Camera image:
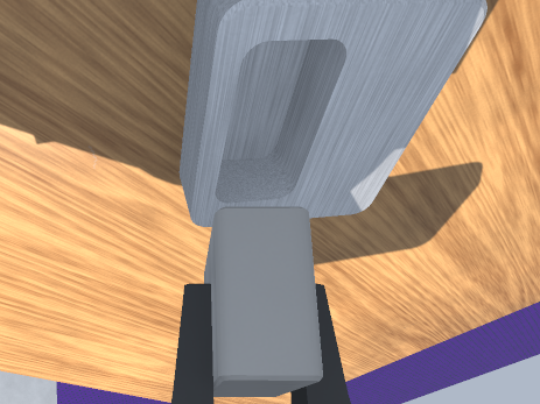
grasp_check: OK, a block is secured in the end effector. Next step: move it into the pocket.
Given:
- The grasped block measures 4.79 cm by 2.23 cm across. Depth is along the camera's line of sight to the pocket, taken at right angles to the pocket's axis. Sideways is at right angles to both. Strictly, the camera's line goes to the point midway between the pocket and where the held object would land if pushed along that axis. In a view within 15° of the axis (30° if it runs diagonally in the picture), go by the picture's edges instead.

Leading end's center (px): [247, 246]
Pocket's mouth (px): [272, 134]
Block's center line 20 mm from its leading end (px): [250, 314]
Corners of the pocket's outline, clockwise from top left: [245, 41], [354, 38], [290, 198], [212, 204]
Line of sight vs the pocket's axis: 43°
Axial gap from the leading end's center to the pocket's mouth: 3.01 cm
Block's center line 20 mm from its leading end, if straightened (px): [267, 305]
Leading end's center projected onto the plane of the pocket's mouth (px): [223, 173]
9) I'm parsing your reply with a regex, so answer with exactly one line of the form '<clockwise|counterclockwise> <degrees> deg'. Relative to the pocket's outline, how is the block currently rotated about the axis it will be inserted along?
counterclockwise 6 deg
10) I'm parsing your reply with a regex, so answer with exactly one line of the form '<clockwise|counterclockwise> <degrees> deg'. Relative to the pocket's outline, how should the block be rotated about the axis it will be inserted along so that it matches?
clockwise 6 deg
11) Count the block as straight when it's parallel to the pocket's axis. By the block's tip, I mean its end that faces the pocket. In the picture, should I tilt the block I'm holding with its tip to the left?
Yes
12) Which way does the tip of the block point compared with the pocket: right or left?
Right
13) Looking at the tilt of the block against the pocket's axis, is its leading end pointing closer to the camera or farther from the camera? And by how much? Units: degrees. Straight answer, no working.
11° closer
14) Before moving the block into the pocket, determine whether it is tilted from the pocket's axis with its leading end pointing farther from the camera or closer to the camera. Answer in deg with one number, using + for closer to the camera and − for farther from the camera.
11
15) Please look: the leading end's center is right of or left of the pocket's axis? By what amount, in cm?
1.77 cm left
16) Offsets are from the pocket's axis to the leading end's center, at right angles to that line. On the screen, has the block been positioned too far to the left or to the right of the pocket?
It has been positioned too far to the left.
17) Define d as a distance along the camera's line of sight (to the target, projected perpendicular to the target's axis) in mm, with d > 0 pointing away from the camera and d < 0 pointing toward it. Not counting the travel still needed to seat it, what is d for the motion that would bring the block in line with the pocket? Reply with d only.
-5.9
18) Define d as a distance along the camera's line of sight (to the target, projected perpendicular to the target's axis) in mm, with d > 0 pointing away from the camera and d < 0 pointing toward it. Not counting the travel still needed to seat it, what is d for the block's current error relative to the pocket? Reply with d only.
5.9
